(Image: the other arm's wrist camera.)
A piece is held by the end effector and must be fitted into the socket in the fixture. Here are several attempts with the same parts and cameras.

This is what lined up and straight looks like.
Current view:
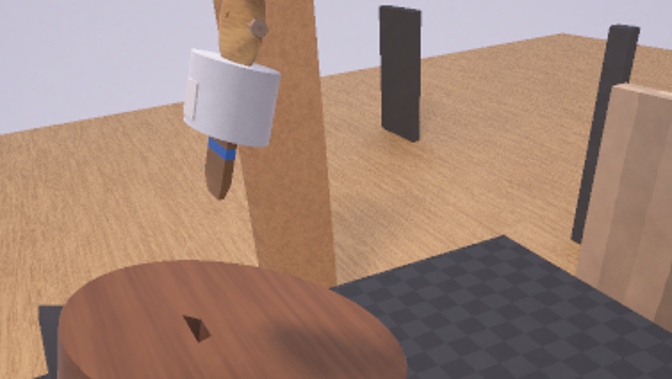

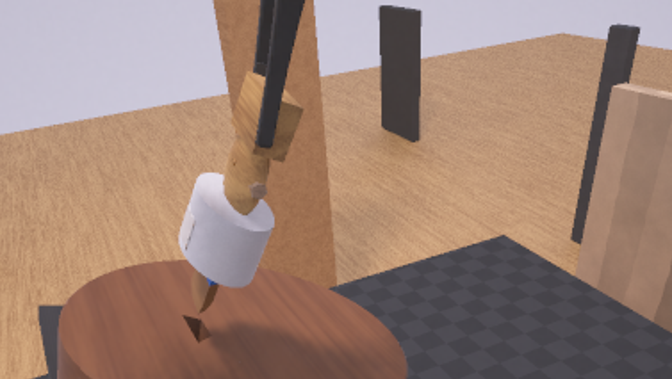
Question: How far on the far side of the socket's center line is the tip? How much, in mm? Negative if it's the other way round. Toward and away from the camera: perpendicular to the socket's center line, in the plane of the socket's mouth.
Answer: -5

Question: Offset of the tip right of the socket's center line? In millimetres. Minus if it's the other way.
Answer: -1

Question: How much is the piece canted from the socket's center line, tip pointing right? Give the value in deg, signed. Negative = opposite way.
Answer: -9.6

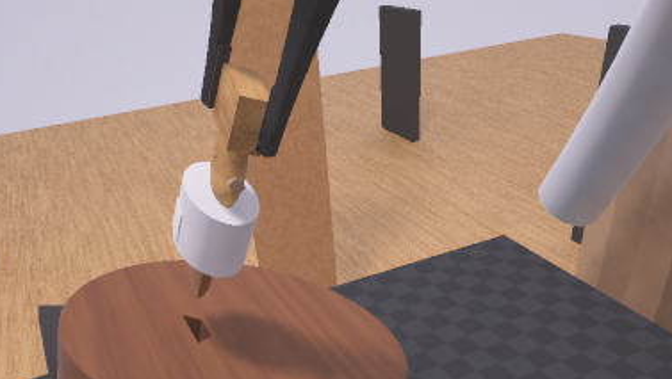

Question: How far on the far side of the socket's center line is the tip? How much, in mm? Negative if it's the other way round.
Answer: 7

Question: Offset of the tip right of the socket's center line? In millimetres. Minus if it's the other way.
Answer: -2

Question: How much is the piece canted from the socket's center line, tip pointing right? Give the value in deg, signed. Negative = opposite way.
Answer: -4.6

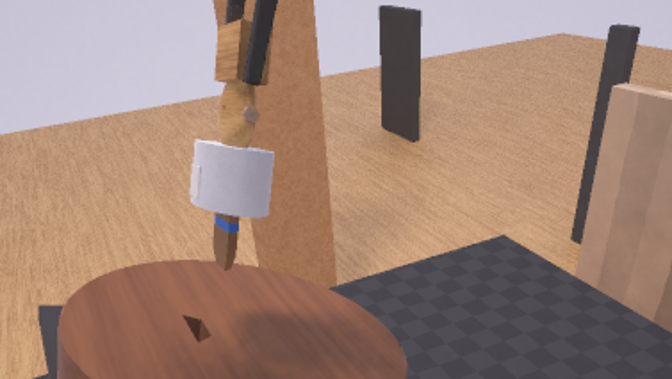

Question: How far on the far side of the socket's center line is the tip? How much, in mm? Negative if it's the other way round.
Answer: 2

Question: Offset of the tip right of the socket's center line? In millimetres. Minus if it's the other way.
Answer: 6

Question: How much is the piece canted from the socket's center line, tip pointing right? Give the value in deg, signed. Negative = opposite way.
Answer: 3.6

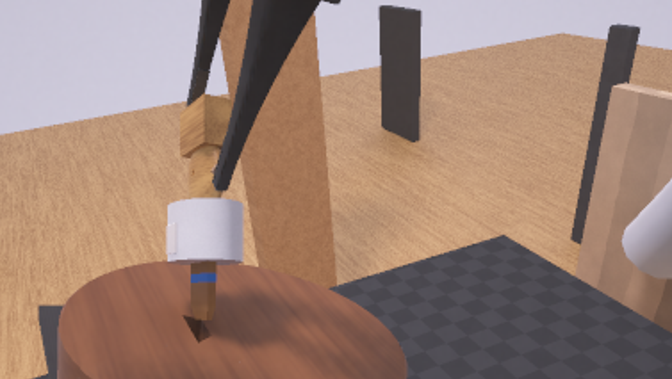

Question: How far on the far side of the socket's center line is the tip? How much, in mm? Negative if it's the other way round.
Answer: 1

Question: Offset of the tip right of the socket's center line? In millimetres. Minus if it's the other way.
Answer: 2

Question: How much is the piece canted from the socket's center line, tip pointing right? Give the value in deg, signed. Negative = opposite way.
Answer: 7.7

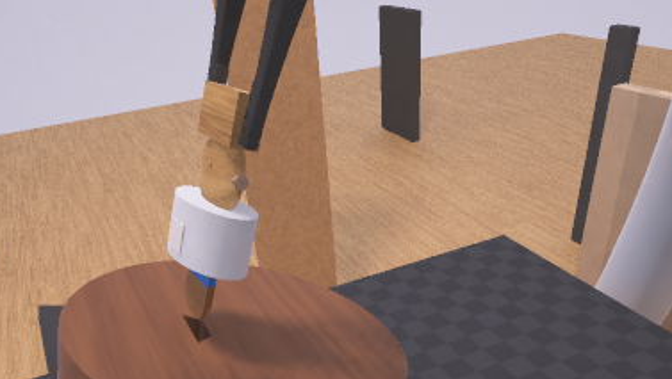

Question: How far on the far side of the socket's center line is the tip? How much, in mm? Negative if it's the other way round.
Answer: -1

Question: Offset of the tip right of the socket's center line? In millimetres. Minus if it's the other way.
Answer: -1

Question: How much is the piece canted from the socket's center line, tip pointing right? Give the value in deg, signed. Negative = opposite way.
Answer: -1.7

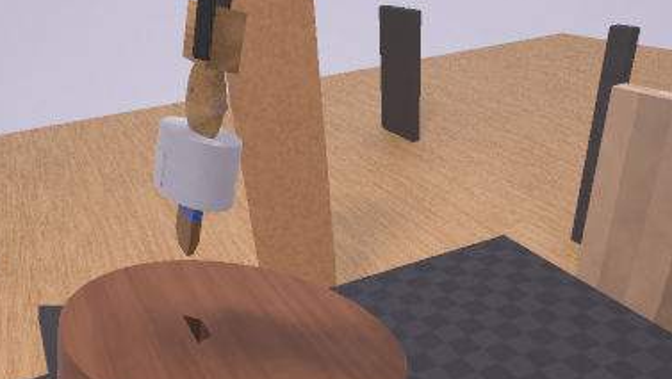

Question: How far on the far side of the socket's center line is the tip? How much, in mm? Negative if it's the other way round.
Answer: 5

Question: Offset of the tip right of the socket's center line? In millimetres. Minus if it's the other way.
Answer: -8

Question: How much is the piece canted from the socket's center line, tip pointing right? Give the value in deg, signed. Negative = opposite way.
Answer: 0.0

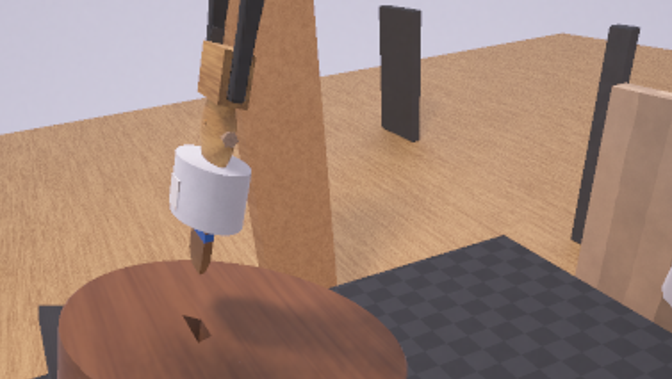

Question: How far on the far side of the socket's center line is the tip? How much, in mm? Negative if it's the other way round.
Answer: 17

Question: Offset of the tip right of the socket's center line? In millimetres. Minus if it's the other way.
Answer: -3

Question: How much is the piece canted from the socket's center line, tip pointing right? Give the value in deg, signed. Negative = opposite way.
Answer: 0.0
